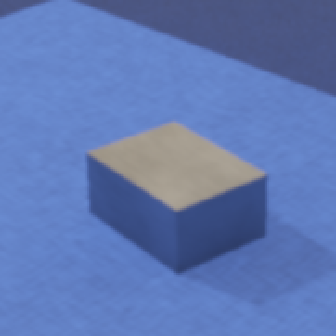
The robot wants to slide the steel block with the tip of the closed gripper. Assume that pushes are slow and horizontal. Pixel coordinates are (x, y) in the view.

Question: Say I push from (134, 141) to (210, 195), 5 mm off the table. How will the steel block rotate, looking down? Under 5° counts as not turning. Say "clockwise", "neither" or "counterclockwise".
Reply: clockwise
